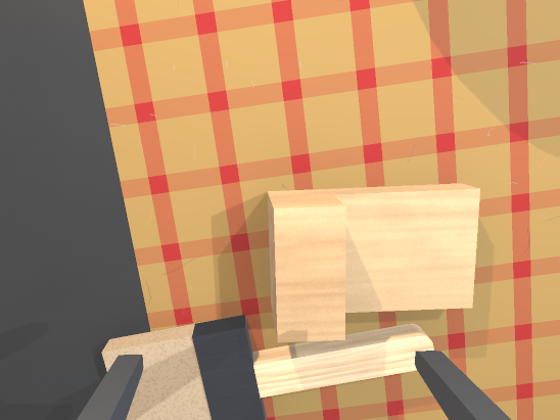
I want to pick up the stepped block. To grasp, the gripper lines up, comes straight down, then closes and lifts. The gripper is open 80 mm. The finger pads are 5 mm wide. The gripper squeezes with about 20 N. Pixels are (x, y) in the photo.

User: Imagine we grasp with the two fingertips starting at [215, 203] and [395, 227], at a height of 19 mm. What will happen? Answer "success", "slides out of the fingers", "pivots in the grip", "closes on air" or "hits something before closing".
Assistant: success
